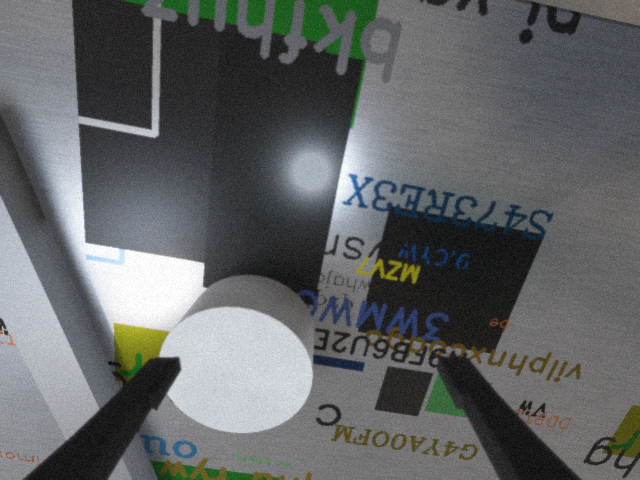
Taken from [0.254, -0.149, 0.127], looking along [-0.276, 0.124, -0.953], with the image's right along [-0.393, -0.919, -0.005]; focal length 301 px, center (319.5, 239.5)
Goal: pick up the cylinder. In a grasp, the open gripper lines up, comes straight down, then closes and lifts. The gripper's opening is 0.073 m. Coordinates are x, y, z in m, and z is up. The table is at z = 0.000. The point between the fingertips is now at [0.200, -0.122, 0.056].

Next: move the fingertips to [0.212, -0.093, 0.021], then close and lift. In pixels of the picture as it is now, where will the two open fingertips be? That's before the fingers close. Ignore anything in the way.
[141, 303] and [325, 303]

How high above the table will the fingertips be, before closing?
0.021 m

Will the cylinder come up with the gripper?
No

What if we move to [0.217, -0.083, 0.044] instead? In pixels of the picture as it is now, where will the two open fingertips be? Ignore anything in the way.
[64, 337] and [290, 336]

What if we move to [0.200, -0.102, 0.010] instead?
[186, 306] and [352, 305]

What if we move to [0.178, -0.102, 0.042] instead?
[182, 403] and [386, 403]

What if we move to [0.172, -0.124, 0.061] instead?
[229, 446] and [476, 447]

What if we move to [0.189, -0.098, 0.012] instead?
[190, 332] and [354, 331]
